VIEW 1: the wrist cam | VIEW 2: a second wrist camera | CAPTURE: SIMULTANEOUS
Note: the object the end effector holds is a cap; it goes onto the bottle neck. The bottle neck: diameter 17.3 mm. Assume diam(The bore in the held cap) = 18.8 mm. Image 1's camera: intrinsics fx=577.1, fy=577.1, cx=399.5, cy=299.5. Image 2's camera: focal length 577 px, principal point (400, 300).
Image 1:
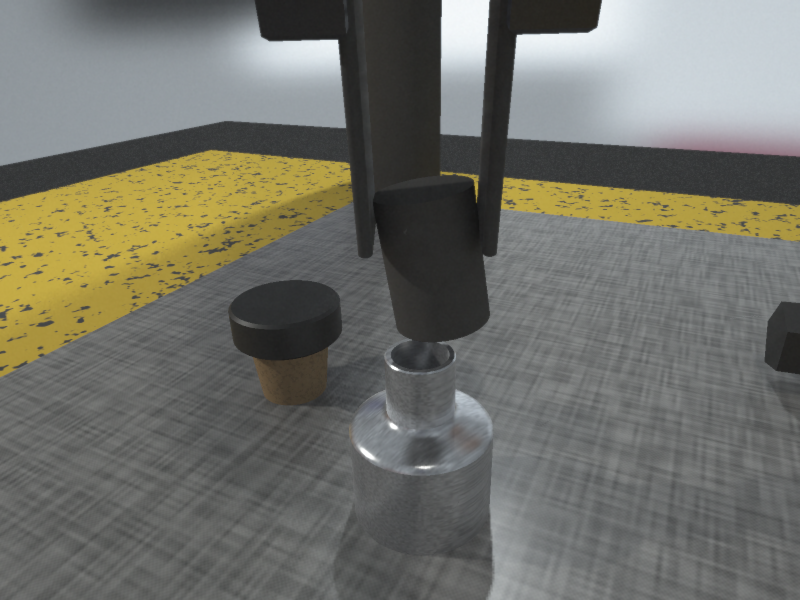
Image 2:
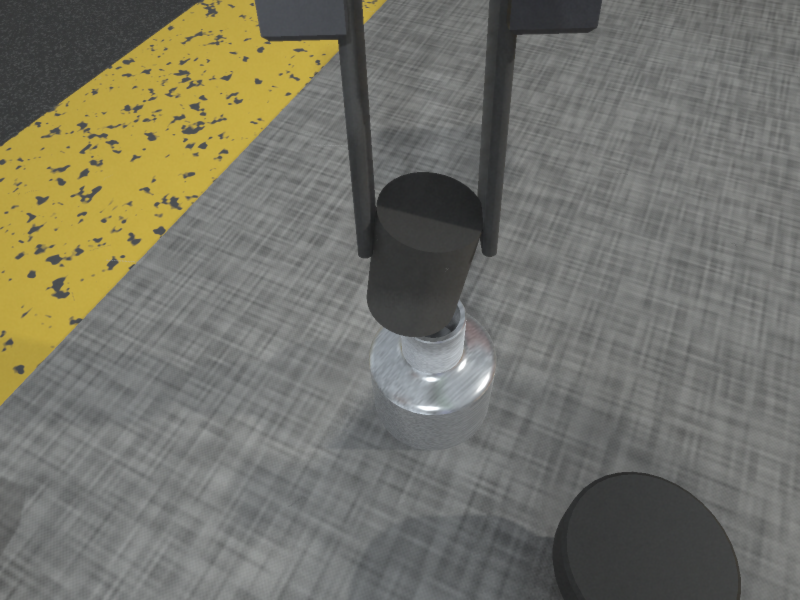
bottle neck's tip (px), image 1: (420, 354)
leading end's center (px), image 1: (442, 319)
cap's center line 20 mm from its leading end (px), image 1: (430, 239)
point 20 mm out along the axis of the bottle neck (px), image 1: (419, 277)
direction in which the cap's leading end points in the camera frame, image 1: [0.17, 0.90, 0.40]
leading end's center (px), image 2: (411, 299)
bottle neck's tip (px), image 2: (433, 314)
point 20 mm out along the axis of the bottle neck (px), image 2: (434, 265)
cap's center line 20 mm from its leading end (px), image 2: (423, 246)
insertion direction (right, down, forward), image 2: [0.04, 0.59, 0.81]
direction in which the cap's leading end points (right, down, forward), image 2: [-0.11, 0.57, 0.81]
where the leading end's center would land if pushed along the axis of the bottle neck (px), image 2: (412, 318)
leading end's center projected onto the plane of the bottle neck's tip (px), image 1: (442, 351)
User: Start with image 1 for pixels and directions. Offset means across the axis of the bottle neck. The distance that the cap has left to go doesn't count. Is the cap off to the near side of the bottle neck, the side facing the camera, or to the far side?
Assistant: far
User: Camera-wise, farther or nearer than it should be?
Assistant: Farther
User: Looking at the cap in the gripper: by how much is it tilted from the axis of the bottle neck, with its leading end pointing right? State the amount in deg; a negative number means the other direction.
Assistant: 8
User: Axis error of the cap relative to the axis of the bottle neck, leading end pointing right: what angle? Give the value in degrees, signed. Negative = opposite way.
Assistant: 8
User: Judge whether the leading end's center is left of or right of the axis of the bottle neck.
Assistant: right
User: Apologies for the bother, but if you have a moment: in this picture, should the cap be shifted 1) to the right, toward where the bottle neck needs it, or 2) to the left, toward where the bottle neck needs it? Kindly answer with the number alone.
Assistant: 2
